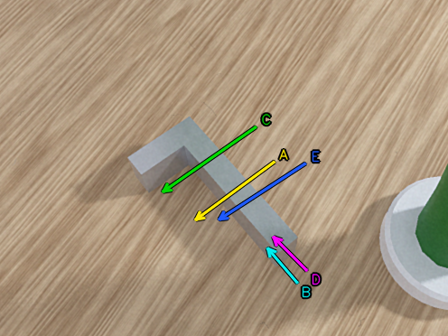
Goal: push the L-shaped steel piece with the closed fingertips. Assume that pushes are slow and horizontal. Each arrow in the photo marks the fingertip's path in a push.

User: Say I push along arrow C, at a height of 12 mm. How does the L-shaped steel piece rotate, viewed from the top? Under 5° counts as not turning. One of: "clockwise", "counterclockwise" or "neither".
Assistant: counterclockwise
